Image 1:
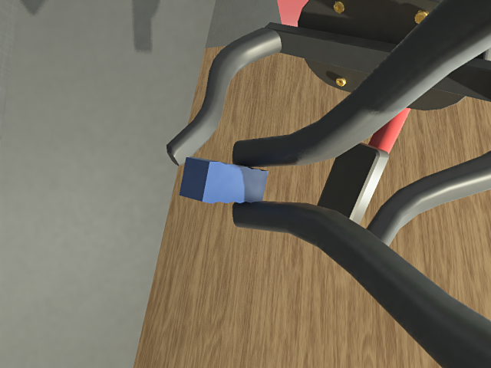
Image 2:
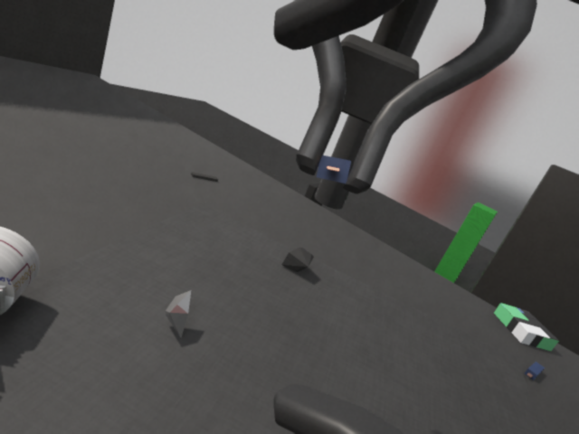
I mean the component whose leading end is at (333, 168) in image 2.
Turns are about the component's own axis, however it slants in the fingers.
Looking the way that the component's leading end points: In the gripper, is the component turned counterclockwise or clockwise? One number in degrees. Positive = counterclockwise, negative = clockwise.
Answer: -11
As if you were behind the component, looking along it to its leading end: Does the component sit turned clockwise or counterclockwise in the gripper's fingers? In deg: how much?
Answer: 11° clockwise
